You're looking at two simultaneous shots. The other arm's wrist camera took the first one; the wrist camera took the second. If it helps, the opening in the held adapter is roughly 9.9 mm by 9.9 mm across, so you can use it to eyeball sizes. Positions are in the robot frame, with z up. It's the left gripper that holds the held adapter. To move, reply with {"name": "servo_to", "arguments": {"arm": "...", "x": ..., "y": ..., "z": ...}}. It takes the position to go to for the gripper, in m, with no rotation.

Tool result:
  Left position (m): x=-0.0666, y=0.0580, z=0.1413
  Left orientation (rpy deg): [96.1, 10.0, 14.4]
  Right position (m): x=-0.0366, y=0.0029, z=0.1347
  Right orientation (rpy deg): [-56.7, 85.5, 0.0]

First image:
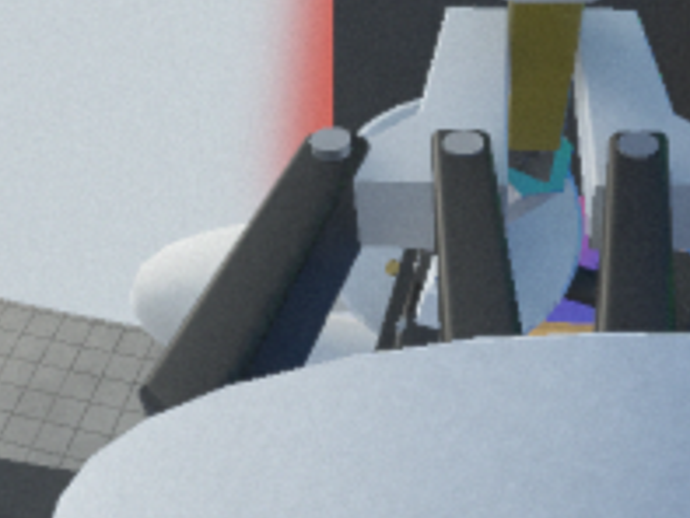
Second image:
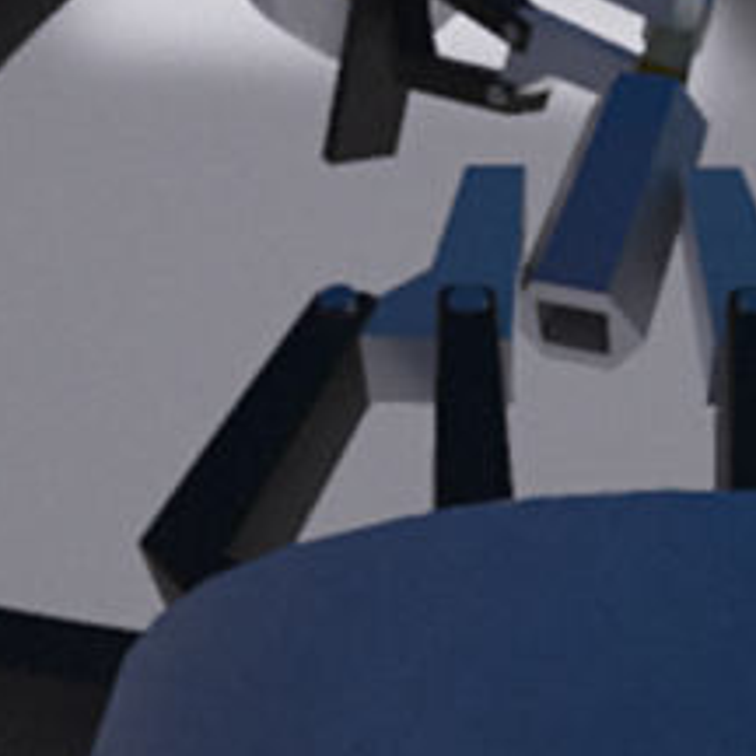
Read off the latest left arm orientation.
[96.1, 10.0, 14.4]
